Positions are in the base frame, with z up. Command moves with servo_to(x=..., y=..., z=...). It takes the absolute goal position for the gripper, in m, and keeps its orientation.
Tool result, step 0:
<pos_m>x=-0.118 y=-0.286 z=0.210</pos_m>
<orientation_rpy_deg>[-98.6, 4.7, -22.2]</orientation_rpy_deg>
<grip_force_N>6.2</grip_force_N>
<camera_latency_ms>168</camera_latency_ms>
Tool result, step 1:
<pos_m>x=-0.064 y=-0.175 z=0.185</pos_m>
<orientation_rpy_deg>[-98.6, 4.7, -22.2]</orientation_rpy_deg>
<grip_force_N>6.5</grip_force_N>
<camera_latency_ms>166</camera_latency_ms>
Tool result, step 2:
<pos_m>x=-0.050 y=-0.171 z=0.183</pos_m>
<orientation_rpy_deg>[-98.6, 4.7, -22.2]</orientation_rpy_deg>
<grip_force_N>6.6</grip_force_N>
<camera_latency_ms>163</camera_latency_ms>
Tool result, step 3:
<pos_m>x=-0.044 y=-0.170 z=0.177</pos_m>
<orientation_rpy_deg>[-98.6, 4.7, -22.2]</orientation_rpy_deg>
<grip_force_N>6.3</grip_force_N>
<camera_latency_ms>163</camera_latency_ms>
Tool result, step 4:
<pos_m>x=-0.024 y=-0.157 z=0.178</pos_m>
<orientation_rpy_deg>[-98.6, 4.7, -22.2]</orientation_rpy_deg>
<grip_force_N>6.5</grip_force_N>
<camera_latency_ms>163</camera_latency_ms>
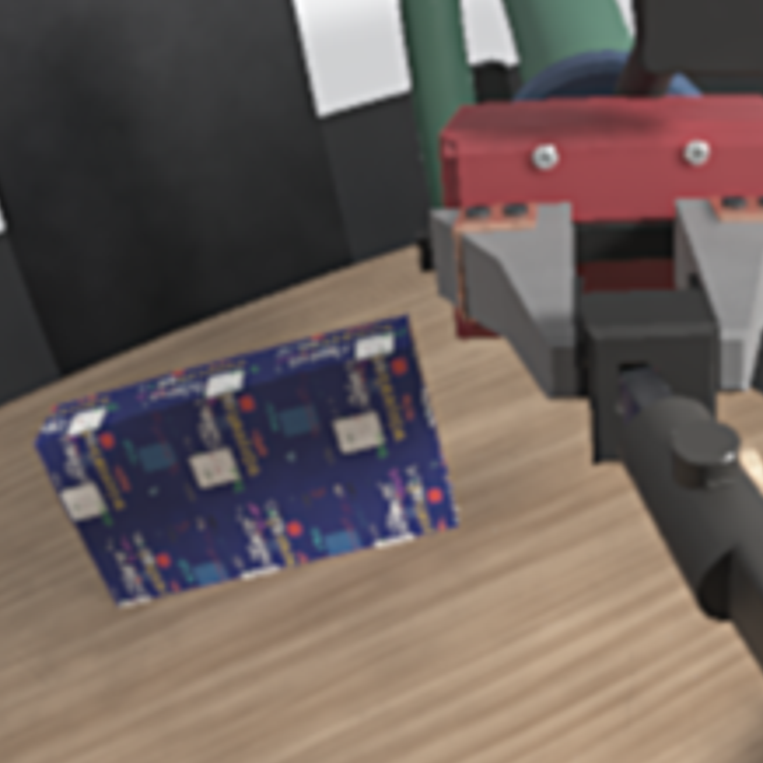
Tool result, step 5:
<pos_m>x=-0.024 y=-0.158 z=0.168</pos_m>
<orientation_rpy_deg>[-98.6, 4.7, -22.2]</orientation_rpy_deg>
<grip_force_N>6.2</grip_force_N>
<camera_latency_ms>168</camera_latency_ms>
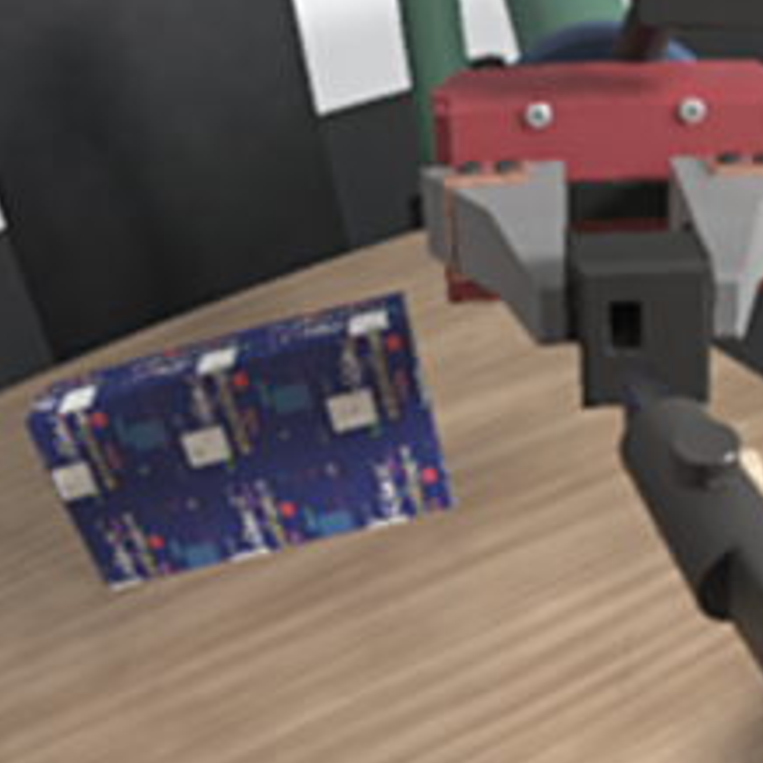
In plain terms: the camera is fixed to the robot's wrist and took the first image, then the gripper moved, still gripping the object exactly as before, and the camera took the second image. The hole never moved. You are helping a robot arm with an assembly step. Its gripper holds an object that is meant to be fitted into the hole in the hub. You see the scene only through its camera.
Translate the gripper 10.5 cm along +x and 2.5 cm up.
servo_to(x=0.081, y=-0.158, z=0.193)
